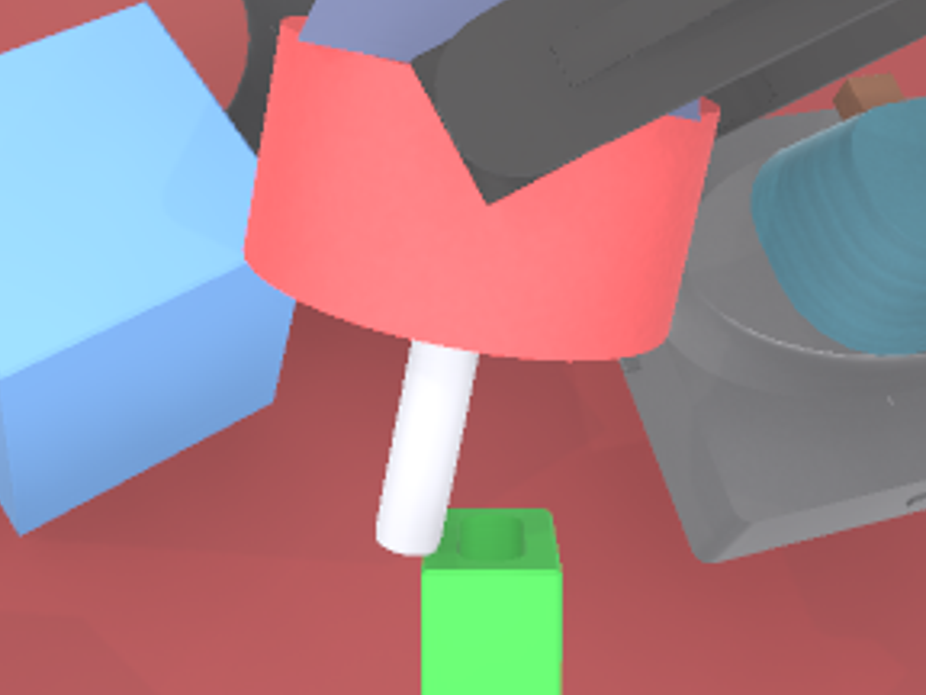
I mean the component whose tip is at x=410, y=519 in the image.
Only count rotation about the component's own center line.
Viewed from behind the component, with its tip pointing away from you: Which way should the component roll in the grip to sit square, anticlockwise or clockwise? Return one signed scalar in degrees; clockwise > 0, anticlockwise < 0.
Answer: 1

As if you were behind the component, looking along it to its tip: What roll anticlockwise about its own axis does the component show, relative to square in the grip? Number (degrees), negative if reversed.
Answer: 1
